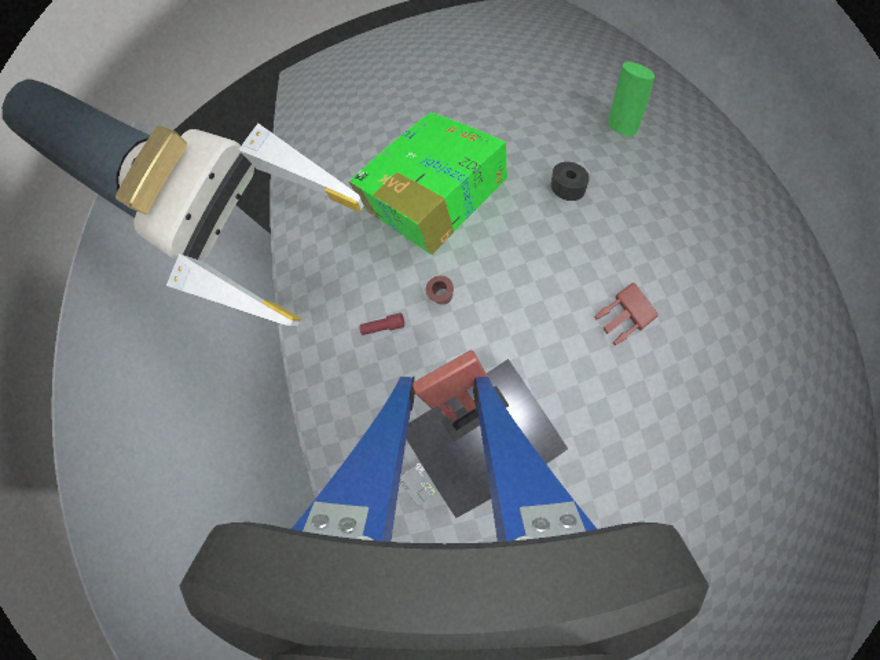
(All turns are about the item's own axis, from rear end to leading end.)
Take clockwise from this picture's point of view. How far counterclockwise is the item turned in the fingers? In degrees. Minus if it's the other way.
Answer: 22
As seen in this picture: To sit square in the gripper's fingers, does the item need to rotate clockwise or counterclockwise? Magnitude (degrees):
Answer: clockwise, 22 deg
